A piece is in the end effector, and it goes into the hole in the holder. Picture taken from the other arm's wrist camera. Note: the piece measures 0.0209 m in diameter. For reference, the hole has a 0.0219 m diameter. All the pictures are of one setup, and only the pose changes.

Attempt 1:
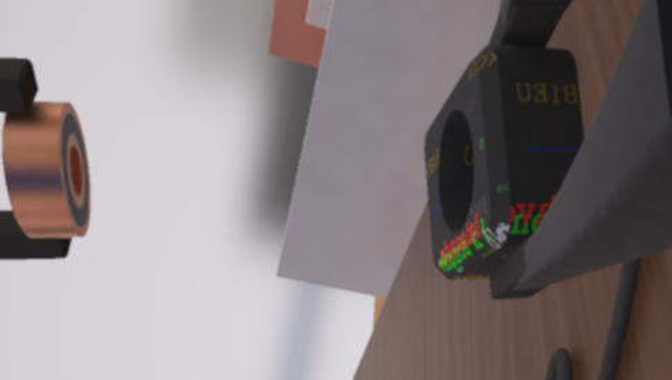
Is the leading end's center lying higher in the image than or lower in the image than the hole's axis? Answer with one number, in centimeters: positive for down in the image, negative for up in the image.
0.0

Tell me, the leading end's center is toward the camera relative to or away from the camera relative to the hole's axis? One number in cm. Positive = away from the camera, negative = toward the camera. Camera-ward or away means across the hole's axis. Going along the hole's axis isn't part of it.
0.0

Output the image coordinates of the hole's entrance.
[454, 172]

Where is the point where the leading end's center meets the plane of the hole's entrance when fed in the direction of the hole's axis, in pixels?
[454, 172]

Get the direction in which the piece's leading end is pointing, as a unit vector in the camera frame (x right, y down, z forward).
[0.97, -0.05, 0.24]

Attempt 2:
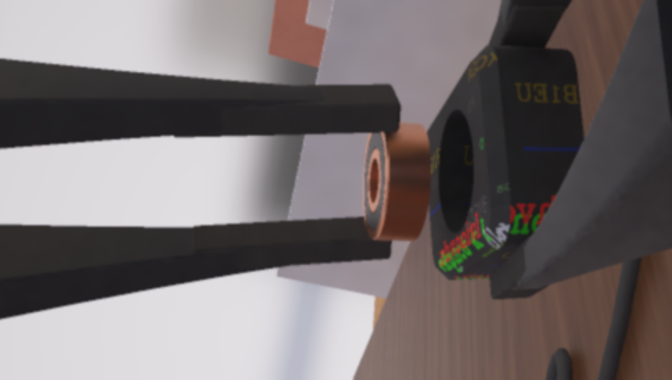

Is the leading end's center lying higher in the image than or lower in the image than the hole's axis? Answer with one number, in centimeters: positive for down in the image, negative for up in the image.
0.2

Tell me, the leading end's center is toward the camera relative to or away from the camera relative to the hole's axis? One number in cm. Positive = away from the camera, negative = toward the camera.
0.1

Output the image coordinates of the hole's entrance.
[454, 172]

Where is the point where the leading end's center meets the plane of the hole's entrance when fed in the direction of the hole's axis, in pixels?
[452, 183]

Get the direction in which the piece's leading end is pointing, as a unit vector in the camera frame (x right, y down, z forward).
[0.96, 0.00, 0.28]

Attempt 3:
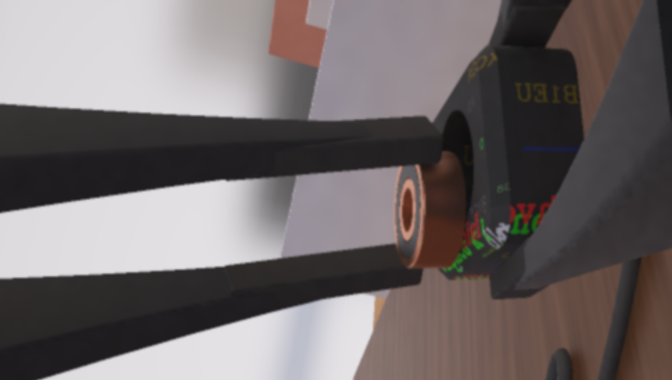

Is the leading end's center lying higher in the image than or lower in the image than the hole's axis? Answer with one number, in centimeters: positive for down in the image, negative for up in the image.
0.7

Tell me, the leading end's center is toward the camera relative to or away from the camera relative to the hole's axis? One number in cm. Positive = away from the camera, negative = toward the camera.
0.0

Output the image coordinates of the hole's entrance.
[454, 172]

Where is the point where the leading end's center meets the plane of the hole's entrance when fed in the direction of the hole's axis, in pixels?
[454, 211]

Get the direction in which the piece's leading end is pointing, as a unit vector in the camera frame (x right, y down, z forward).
[0.96, -0.02, 0.27]

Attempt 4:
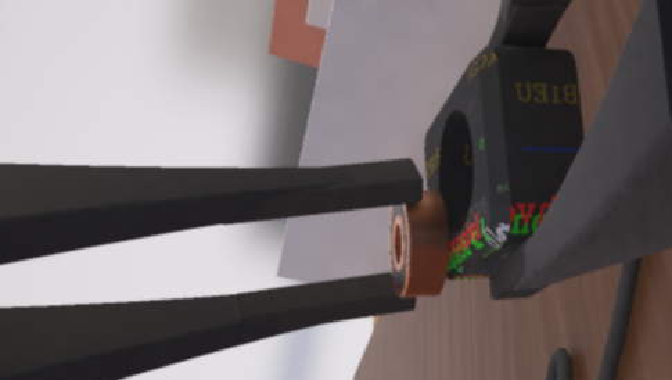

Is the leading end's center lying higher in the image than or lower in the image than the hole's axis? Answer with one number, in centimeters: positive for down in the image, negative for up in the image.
1.3

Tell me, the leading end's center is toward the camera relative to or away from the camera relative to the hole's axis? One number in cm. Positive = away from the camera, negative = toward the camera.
1.0

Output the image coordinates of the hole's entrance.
[454, 172]

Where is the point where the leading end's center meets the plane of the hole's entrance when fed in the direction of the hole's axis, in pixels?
[439, 243]

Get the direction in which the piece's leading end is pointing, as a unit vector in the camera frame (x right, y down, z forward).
[0.97, -0.04, 0.22]

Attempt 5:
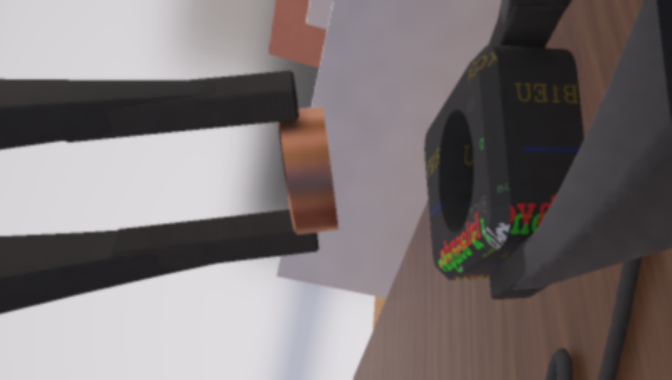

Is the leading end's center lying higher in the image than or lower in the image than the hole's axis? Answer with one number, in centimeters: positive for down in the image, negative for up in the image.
0.0

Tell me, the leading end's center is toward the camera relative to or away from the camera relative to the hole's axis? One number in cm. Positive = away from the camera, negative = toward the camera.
0.0

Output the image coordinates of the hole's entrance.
[454, 172]

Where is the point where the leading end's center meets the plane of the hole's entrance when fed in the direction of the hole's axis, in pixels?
[454, 170]

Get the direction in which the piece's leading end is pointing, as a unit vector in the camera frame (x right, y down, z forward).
[0.98, -0.13, 0.11]

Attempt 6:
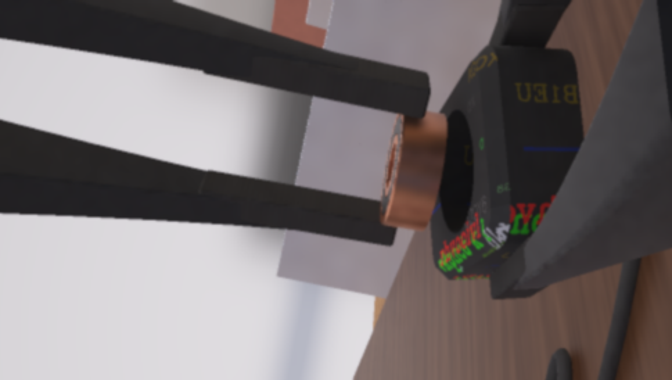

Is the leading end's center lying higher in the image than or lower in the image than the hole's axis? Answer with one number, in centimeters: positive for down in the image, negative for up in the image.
0.0

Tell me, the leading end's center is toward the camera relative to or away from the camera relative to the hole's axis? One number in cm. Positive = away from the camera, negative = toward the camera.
0.0

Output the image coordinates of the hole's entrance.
[454, 172]

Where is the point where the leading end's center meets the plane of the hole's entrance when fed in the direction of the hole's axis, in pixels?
[455, 173]

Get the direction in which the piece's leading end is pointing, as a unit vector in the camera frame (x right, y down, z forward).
[0.97, 0.14, 0.18]

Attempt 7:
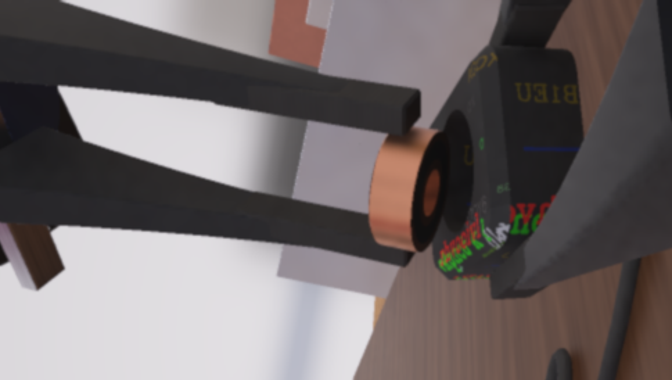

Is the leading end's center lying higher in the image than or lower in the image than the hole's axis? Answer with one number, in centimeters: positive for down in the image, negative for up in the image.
0.4

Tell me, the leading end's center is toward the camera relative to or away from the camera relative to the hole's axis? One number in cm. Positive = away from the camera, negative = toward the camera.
-0.6

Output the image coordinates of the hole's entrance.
[454, 172]

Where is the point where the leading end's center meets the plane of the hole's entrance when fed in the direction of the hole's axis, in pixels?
[464, 192]

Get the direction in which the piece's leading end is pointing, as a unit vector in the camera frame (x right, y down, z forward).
[0.94, 0.23, -0.25]

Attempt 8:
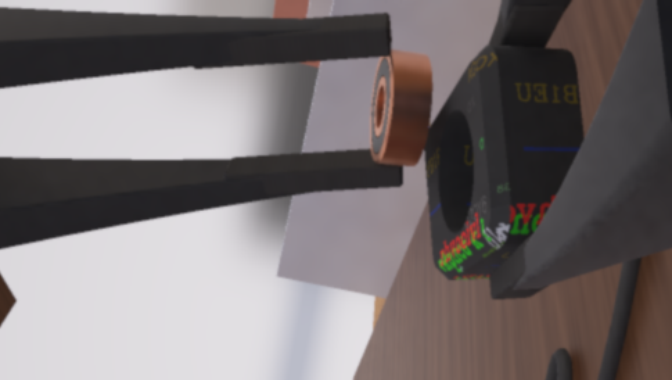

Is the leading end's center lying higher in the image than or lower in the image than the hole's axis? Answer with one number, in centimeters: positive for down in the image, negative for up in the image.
-1.1

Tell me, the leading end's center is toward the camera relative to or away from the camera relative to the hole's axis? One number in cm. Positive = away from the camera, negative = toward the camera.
1.3

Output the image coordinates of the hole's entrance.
[454, 172]

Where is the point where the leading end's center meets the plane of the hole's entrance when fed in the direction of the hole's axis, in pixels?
[436, 112]

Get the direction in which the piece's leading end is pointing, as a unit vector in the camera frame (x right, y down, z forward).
[0.97, 0.03, 0.26]
